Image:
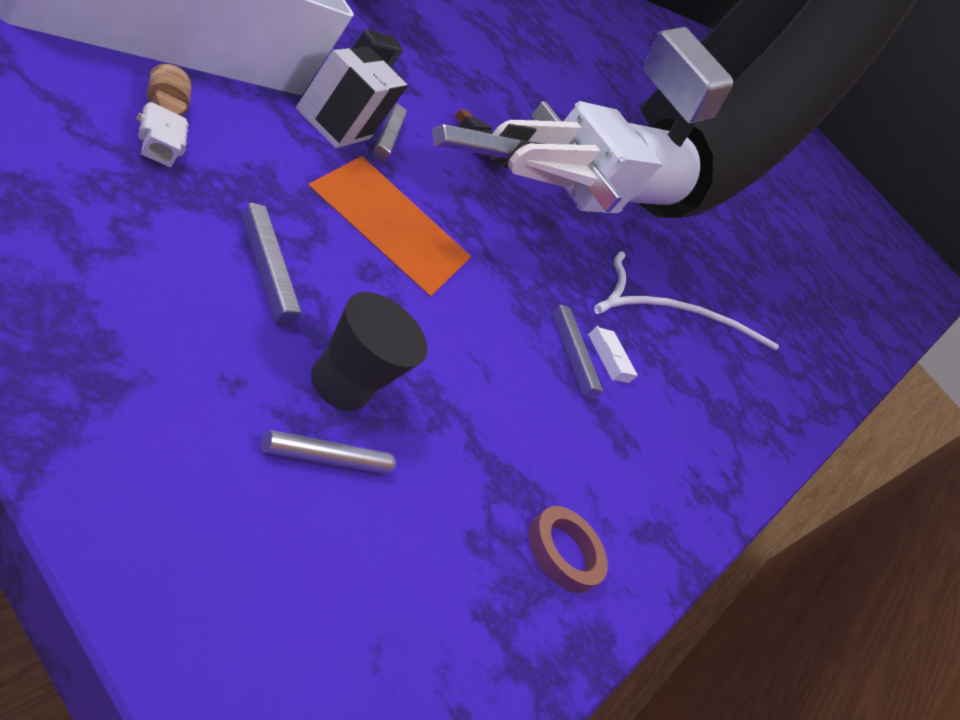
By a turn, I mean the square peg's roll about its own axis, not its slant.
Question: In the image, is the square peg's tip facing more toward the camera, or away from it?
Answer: Toward

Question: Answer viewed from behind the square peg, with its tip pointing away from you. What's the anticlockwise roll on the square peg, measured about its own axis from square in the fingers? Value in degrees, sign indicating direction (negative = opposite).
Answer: 31
